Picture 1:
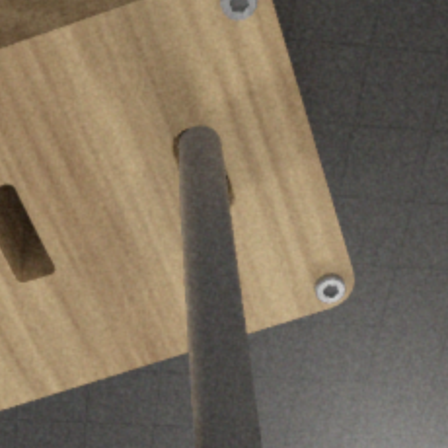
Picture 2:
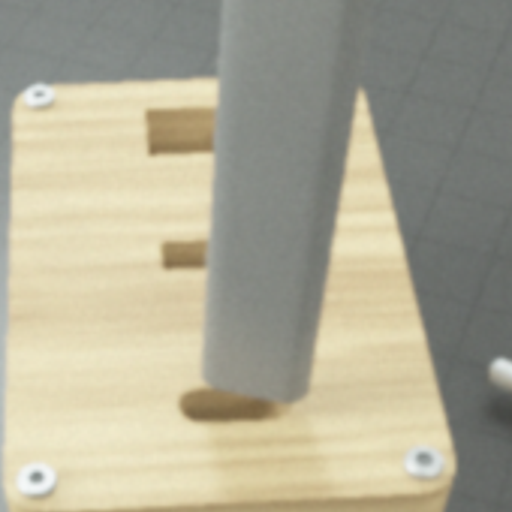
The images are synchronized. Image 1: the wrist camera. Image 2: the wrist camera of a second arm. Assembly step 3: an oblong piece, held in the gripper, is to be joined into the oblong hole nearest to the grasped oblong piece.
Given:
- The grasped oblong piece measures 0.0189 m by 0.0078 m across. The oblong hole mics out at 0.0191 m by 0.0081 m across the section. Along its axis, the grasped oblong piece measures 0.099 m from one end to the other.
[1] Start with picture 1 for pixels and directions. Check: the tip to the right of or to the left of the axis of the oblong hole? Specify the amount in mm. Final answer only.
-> 1 mm left
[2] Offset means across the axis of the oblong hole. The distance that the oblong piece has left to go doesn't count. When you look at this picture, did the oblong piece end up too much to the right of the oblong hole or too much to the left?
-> left
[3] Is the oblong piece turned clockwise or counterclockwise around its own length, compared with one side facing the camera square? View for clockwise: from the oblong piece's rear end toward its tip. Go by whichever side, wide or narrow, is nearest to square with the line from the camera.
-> Clockwise
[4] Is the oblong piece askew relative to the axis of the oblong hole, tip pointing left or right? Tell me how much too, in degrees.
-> 1 degree right
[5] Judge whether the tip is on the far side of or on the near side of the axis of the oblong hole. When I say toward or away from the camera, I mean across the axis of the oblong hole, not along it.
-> Near side
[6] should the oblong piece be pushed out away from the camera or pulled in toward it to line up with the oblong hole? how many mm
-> pushed out away from the camera, 3 mm
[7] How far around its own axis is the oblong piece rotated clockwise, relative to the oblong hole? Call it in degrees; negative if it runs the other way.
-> 18
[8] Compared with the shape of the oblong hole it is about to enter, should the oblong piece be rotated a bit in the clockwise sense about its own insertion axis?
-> No
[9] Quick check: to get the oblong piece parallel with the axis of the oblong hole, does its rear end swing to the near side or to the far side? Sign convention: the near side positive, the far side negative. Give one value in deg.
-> -1
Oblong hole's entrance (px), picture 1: [203, 173]
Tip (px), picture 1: [200, 173]
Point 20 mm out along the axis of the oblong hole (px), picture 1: [212, 227]
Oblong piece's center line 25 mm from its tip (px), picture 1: [206, 242]
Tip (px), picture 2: [254, 379]
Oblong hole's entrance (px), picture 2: [234, 403]
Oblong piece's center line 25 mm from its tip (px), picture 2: [267, 261]
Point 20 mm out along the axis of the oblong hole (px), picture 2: [239, 316]
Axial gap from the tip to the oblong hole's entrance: 5 mm
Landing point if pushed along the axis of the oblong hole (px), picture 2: [252, 402]
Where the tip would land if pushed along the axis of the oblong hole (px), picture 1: [198, 159]
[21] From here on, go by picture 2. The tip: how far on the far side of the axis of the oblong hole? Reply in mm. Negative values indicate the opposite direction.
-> 0
